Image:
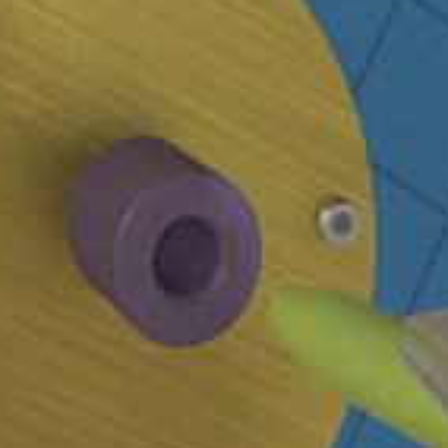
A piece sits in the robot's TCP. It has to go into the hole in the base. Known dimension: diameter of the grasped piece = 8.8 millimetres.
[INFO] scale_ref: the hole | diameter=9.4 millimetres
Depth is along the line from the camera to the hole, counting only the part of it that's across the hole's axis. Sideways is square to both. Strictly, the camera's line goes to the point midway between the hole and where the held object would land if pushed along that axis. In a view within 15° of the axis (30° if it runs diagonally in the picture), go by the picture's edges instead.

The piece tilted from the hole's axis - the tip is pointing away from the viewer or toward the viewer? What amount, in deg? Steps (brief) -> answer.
If it were straight, the piece would be seen about 46° from end-on
It's seen about 57° from end-on
Its rear end leans 57 - 46 = 11° away from the viewer, so its tip points toward the viewer
Answer: 11° toward
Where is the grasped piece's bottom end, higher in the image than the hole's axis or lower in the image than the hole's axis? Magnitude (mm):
1.9 mm higher
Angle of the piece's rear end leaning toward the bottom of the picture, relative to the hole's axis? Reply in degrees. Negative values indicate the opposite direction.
-9
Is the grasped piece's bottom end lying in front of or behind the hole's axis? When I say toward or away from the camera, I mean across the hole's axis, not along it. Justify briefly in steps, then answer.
Tip at (285, 311), hole at (190, 259)
Gap along the axis ≈ 25.1 mm
Pushed straight in, it lands at (137, 197)
Its miss has a component of 78.4 px toward the viewer
Scale that way ≈ 7.32 px/mm
Offset = 78.4 / 7.32 = 10.7 mm
Answer: in front
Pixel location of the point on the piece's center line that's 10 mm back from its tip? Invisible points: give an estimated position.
(381, 363)
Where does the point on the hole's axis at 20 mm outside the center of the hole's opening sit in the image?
(311, 355)
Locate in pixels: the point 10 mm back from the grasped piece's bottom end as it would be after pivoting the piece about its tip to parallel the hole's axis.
(362, 370)
